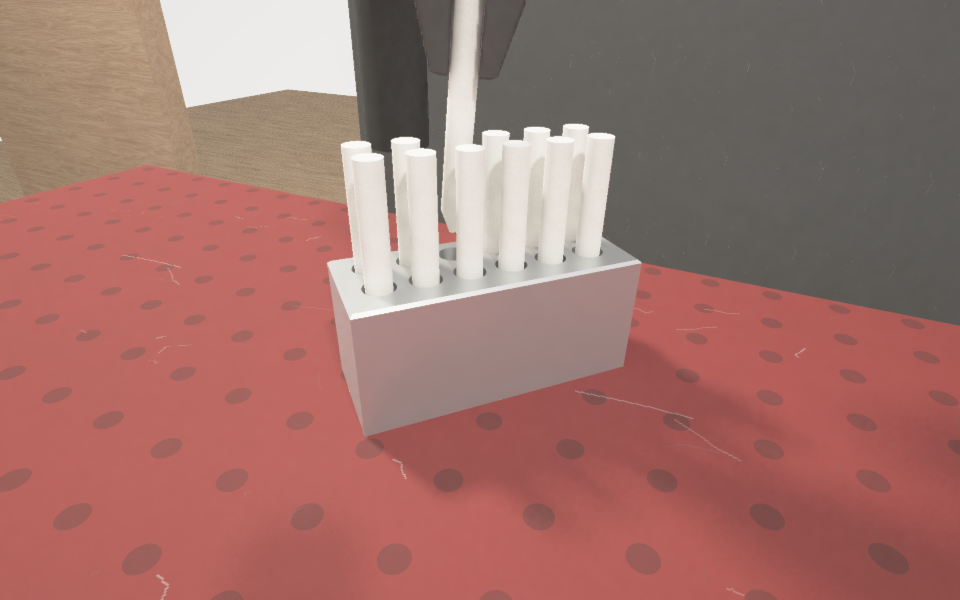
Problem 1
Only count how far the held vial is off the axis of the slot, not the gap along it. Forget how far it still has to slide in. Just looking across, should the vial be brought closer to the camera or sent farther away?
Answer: closer

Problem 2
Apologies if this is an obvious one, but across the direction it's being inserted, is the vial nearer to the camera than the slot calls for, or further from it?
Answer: further

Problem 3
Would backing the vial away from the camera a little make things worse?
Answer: Yes

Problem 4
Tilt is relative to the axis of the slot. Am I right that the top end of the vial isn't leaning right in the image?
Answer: No

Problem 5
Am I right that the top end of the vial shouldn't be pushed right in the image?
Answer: Yes

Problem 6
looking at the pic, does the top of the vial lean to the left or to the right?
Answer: right

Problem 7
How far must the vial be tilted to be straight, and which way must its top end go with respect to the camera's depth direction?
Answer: 2 degrees, top end away from the camera

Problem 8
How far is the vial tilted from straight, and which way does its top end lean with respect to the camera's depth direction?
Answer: 2 degrees, top end toward the camera

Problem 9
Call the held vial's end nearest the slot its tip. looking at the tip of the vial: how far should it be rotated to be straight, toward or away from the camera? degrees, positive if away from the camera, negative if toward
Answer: -2°
